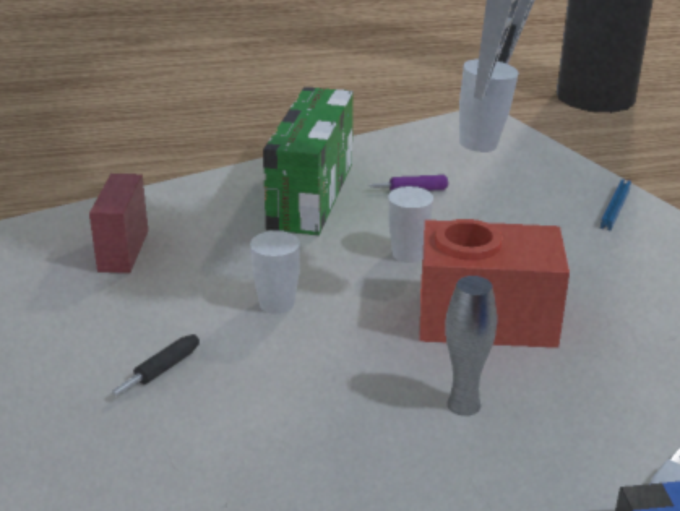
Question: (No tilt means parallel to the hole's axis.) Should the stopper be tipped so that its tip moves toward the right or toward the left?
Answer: Its tip should move toward the right.
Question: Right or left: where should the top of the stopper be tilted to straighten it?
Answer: left
